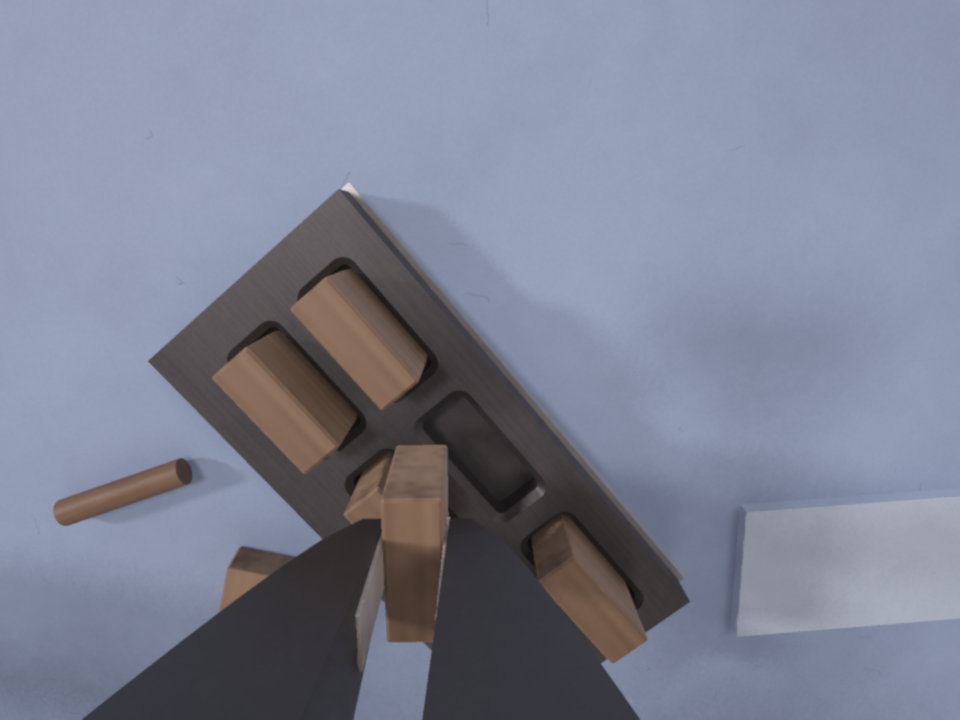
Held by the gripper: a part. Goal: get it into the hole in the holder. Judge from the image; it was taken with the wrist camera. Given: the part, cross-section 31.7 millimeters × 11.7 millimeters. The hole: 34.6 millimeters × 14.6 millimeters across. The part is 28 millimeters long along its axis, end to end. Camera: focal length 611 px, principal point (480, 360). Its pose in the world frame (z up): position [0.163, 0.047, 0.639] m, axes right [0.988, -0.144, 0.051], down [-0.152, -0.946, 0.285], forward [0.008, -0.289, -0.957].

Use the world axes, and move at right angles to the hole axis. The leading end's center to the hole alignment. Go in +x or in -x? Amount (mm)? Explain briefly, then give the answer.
Move right ≈ 13.2 mm, along [0.97, -0.24, 0.06]
Move away from the camera ≈ -4.7 mm, along [-0.25, -0.97, 0.06]
x: 13.2 × 0.97 + -4.7 × -0.25 = 14.0 mm
Answer: 14.0 mm +x
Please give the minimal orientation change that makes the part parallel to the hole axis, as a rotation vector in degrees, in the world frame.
[-1, -1, 0]
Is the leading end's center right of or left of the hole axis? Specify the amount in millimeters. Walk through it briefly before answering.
Leading end at (423, 506), hole at (480, 458)
Gap along the axis ≈ 21.7 mm
Pushed straight in, it lands at (430, 470)
Its miss has a component of 48.6 px left
Scale that way ≈ 3.69 px/mm
Offset = 48.6 / 3.69 = 13.2 mm
Answer: 13.2 mm left
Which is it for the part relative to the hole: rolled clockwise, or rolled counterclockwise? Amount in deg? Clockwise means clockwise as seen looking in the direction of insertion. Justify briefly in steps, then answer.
Across its leading end, its midline runs from (401, 506) to (445, 506)
Matched to the hole, that would run from (407, 519) to (440, 493)
So it's rolled about 40° clockwise
Answer: 40° clockwise
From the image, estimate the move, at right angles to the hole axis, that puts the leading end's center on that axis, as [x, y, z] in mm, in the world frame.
[13.9, 1.4, 0.5]
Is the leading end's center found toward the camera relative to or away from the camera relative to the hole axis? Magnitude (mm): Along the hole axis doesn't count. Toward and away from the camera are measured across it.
4.7 mm away
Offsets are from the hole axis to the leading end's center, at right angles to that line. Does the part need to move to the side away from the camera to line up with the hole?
No
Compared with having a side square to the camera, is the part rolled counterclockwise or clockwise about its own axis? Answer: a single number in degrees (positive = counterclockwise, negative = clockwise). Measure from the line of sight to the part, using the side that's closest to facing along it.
9
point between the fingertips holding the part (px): (418, 539)
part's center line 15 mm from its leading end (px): (418, 540)
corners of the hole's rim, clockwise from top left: (418, 428), (460, 394), (541, 487), (500, 519)
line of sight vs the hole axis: 22°
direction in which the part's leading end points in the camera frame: [-0.02, -0.25, 0.97]
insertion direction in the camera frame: [0.00, -0.23, 0.97]
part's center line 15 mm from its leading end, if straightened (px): (417, 538)
